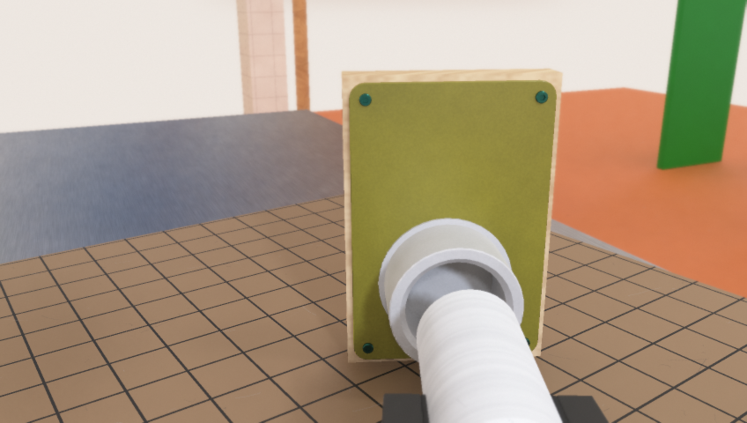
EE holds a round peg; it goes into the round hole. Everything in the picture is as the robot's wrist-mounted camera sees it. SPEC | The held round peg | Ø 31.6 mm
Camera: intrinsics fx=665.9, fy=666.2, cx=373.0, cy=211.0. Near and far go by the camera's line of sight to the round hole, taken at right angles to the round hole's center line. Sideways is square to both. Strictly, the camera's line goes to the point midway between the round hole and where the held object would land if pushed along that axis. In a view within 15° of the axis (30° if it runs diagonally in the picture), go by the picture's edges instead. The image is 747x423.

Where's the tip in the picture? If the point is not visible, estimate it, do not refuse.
(467,333)
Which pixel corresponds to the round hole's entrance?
(456,312)
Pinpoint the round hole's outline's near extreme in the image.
(439,268)
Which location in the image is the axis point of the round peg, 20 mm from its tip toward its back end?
(476,367)
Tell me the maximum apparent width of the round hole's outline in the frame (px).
103
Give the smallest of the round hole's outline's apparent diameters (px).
91
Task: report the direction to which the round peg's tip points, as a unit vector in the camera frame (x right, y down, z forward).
[0.00, -0.31, 0.95]
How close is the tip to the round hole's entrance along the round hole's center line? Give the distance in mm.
18 mm
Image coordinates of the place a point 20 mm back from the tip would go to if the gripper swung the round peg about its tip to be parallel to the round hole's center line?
(480,367)
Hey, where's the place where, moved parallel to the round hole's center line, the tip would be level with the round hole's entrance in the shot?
(457,308)
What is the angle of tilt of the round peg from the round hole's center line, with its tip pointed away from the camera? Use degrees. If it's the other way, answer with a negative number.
1
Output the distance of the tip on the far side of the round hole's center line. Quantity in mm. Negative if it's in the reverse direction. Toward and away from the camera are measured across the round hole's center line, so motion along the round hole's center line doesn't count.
-1
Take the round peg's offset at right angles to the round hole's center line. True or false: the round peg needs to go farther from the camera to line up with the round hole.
True
